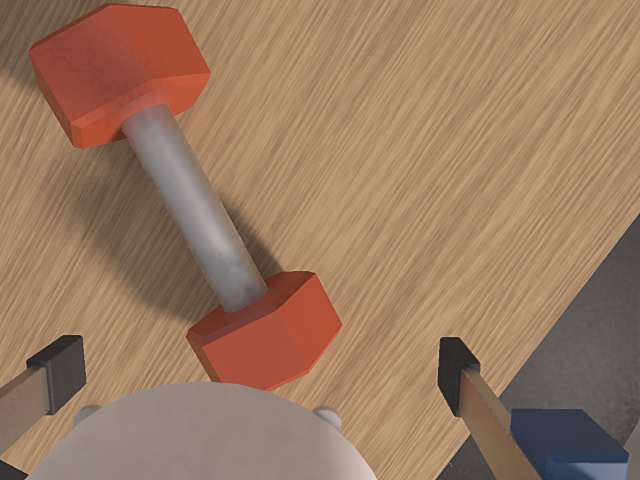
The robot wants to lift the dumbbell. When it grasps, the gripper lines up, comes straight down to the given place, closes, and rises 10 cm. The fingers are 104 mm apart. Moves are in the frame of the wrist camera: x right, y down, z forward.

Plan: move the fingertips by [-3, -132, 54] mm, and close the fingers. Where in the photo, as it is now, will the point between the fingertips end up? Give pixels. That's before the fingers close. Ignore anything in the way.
[271, 6]

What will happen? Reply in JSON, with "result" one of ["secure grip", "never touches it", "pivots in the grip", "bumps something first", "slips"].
{"result": "bumps something first"}
